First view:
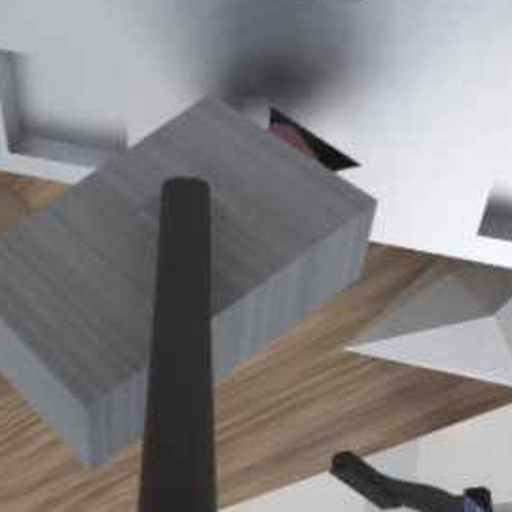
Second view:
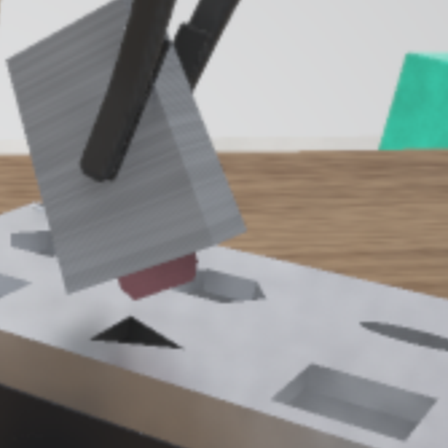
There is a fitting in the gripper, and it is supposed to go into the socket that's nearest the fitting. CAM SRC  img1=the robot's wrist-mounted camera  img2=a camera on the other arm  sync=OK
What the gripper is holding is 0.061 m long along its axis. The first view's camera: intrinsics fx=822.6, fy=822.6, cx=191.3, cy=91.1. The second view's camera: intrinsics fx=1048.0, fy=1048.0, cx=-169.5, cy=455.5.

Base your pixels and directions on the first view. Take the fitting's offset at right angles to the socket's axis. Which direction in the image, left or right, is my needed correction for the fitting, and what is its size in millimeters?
Left, 2 mm

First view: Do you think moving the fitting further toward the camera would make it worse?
Yes

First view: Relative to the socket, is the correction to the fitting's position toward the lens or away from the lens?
Away from the lens

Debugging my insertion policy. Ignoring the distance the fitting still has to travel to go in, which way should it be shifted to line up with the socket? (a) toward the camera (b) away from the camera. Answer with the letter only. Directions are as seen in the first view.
b

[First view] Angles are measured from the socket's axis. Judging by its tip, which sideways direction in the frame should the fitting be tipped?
Left

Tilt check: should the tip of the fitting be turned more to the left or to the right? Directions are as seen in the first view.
left
